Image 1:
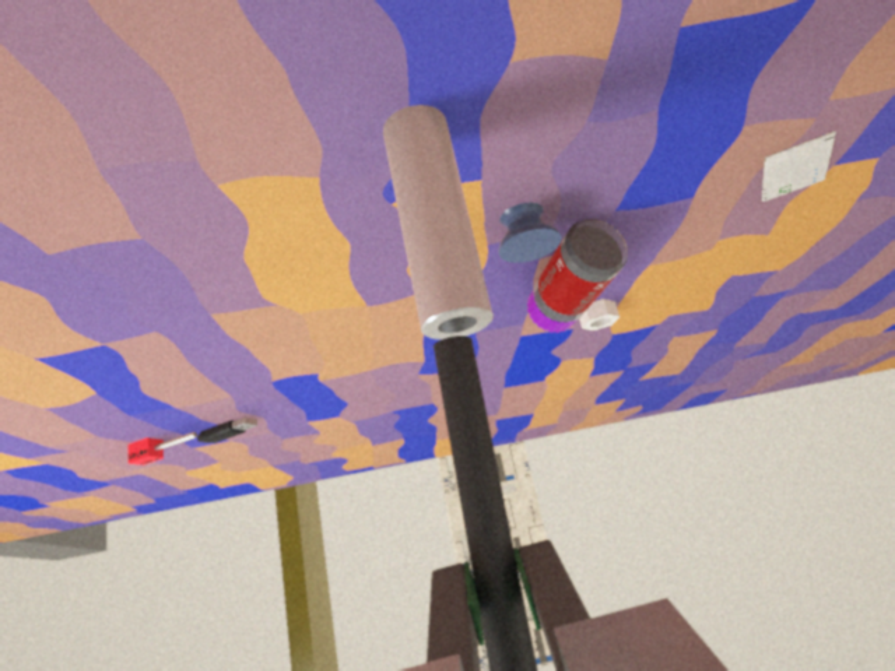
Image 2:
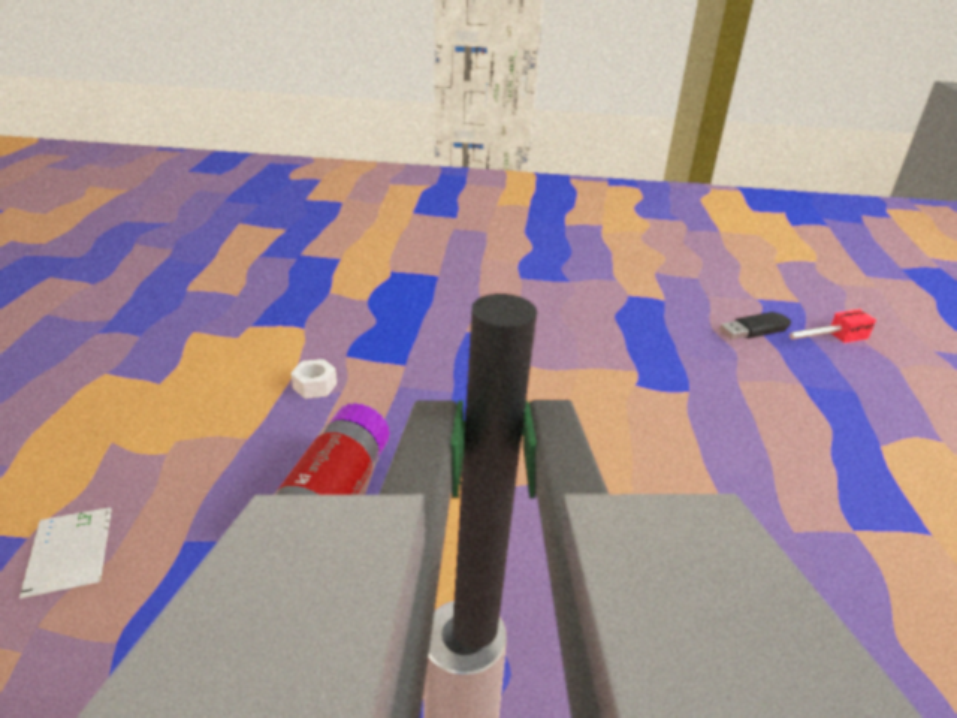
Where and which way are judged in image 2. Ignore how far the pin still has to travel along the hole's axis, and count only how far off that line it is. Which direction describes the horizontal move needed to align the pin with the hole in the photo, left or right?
Left
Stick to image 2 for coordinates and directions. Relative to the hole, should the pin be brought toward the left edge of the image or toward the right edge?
It should be brought toward the left edge.
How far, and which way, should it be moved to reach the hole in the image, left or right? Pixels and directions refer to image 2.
2.4 mm left
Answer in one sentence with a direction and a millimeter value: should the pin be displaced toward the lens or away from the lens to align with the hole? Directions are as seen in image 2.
It should be displaced 2.1 mm away from the lens.
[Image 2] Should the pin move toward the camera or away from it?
away
